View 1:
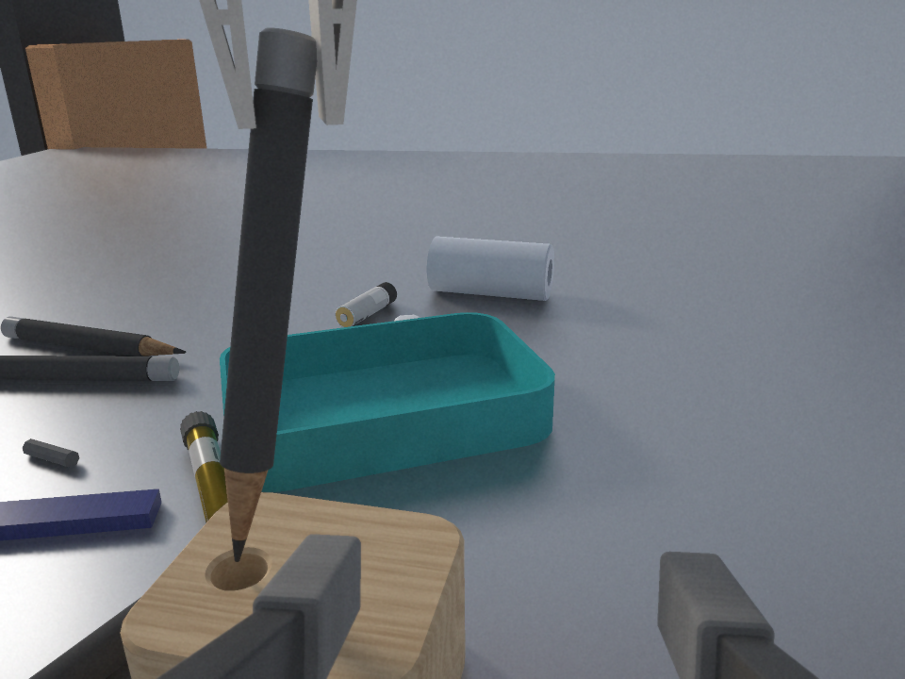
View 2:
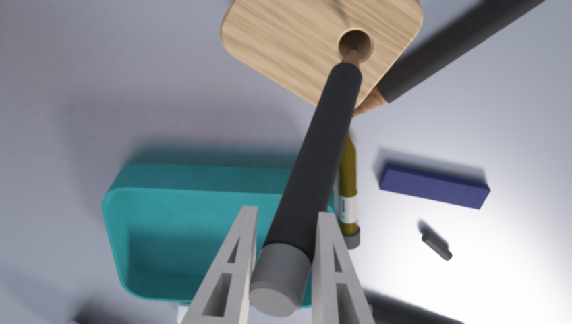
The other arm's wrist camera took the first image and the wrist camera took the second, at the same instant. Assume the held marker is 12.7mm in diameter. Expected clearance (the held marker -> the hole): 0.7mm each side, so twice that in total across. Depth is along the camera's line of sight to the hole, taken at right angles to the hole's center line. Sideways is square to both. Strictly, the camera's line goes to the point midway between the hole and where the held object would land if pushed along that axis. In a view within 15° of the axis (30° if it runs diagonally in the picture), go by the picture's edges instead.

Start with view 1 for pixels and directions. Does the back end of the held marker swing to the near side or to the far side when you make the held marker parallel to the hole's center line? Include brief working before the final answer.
If it were straight, the held marker would be seen about 52° from end-on
It's seen about 60° from end-on
Its back end leans 60 - 52 = 8° to the far side, so its leading end points to the near side
Answer: Near side
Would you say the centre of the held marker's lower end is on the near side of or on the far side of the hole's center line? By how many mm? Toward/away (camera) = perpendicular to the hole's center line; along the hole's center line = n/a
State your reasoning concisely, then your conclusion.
View 1: leading end at [237, 560], hole at [238, 568]
View 2: leading end at [355, 46], hole at [354, 46]
Let g be the gap along the axis, d the offset away from view 1's camera, and s the offset to the right in view 1
s ≈ -0.1 mm
In view 1 it looks 1.9 mm out along the axis: 0.79 g + 0.62 d = 1.9
In view 2 it looks 0.1 mm out along the axis: 0.34 g + 0.9 d - 0.26 s = 0.1
Solving: g = 3.3 mm, d = -1.2 mm
Answer: Near side, 1.2 mm
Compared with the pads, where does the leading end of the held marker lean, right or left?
Left
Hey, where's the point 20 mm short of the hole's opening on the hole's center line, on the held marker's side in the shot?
[228, 502]
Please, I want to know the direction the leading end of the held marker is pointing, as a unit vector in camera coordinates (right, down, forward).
[-0.15, 0.97, 0.20]
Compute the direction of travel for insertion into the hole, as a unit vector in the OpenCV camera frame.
[0.01, 0.92, 0.39]
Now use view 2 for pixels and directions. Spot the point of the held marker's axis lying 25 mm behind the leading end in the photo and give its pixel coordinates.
[346, 75]
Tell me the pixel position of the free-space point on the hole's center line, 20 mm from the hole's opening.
[359, 63]
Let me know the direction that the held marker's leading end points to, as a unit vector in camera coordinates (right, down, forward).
[0.27, -0.63, 0.73]
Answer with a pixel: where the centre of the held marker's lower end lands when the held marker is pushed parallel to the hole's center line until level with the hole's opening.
[355, 43]
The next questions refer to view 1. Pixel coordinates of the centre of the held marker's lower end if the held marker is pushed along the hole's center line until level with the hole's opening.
[238, 571]
